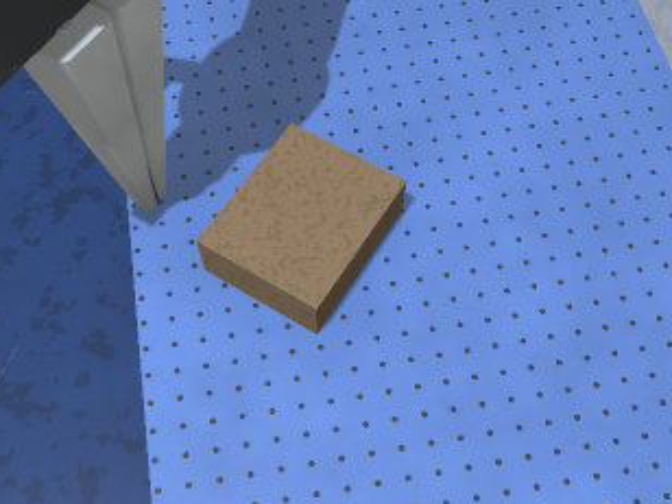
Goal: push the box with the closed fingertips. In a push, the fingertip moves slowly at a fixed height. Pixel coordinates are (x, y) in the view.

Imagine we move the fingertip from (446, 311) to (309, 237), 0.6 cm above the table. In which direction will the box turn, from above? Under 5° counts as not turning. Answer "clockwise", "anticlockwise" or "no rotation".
no rotation
